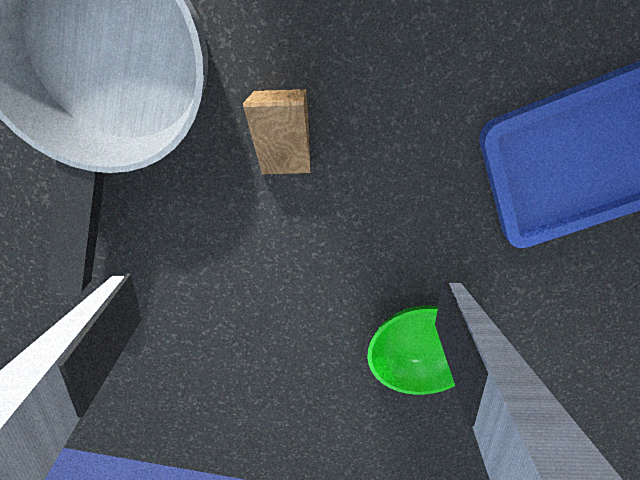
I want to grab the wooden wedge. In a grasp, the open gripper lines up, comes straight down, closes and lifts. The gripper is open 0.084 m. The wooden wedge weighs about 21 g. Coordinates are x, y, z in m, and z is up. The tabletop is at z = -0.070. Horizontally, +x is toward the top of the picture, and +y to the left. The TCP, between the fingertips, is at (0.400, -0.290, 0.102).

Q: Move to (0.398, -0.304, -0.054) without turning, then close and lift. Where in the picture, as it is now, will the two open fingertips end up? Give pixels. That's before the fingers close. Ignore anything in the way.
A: (263, 146) and (402, 148)

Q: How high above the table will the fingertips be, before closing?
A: 0.016 m

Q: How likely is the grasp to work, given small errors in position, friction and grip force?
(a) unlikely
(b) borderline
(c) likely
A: a
